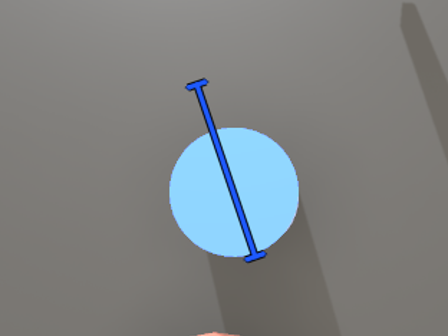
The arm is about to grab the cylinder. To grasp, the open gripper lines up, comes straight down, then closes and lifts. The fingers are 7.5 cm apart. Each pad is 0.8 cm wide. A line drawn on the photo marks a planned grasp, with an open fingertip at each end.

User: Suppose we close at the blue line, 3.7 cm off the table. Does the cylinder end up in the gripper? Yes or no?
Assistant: Yes
